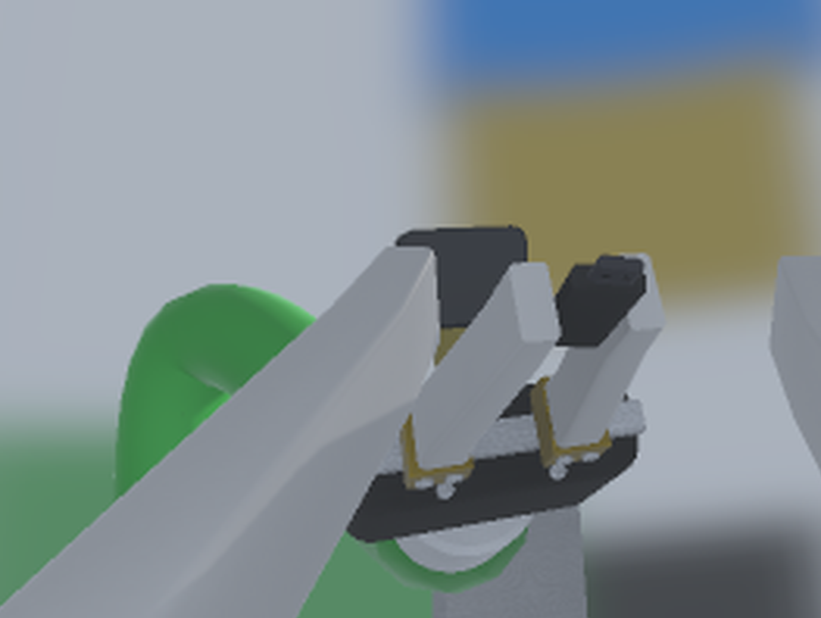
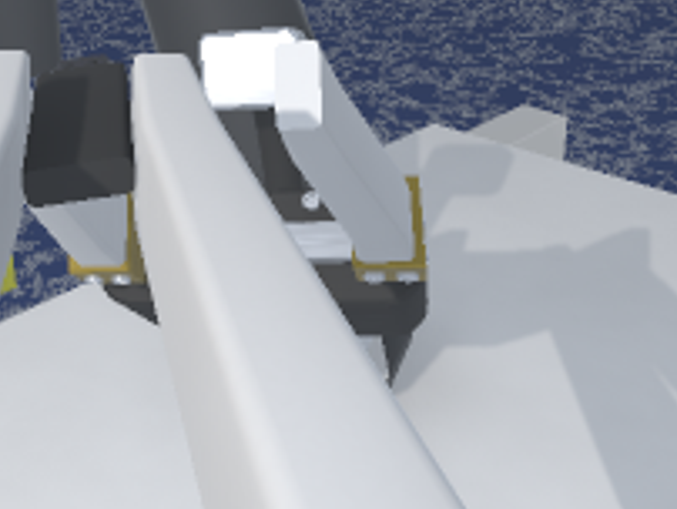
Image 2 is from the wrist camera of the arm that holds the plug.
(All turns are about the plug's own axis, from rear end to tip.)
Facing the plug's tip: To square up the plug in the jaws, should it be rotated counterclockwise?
Yes
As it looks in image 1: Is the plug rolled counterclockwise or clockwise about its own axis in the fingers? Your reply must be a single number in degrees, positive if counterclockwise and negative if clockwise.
-11
